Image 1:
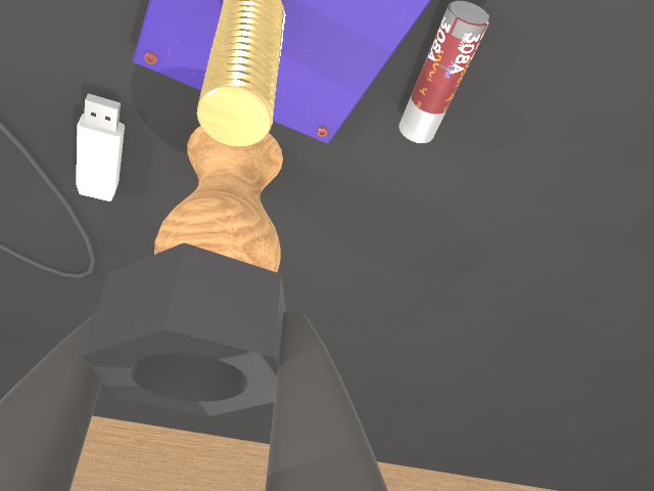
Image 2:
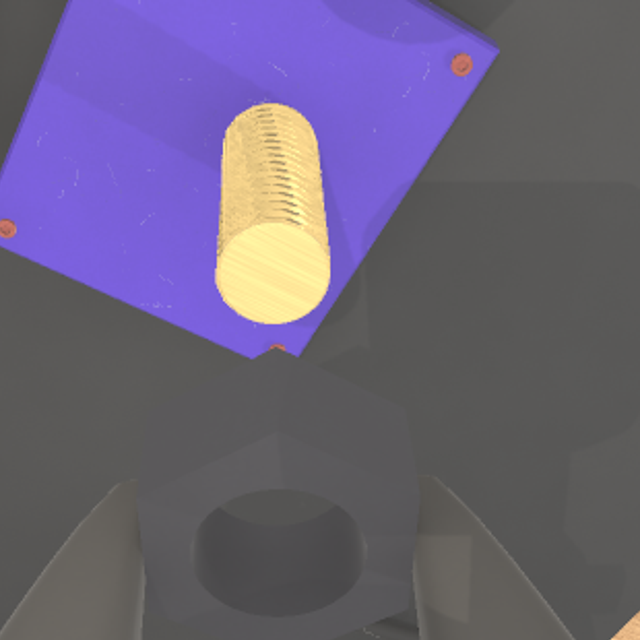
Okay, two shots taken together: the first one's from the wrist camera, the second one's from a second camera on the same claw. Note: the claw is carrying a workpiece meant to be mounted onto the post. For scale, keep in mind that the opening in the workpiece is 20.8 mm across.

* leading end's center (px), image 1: (204, 298)
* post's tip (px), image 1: (234, 119)
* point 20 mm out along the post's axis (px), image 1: (224, 174)
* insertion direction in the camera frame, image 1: [0.01, -0.79, 0.61]
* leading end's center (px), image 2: (276, 466)
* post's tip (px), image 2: (273, 276)
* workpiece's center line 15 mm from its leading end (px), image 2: (278, 544)
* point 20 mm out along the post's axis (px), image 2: (274, 340)
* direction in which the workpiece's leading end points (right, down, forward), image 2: [-0.01, -0.65, 0.76]
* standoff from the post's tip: 53.1 mm
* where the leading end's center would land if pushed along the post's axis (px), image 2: (272, 267)
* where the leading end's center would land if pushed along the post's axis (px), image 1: (235, 124)

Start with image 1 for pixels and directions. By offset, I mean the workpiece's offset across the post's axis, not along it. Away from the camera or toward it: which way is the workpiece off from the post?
away

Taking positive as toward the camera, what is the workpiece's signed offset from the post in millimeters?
-1.6 mm
